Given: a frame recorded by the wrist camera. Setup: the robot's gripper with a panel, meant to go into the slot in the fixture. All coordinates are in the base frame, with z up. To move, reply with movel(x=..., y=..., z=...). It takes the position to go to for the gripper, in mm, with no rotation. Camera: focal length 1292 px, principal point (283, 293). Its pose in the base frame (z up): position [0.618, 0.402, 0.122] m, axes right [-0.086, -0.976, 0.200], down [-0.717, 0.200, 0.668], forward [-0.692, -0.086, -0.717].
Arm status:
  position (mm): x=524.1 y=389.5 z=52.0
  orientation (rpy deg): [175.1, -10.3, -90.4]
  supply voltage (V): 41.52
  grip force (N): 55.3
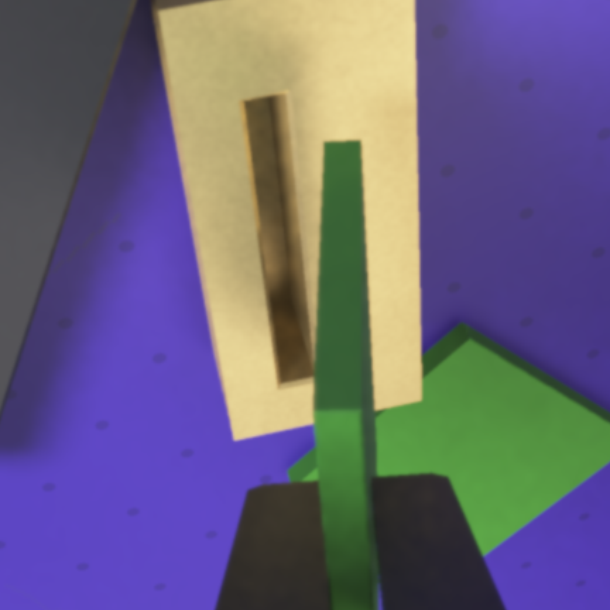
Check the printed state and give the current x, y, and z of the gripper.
x=524.1 y=389.5 z=52.0
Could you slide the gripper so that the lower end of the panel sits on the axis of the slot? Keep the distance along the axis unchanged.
movel(x=522.6, y=394.6, z=52.0)
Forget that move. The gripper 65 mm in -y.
movel(x=524.1, y=324.5, z=52.0)
